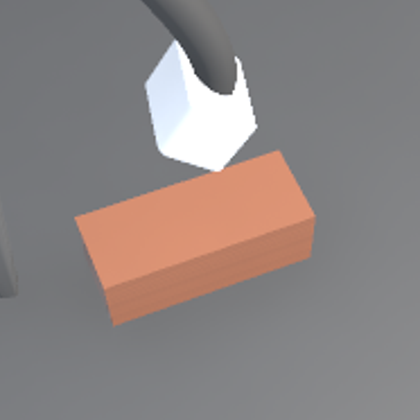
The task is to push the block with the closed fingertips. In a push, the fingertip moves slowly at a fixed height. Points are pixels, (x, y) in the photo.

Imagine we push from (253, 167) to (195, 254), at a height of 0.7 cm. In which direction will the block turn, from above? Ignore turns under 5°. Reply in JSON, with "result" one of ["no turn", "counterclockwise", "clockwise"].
{"result": "clockwise"}
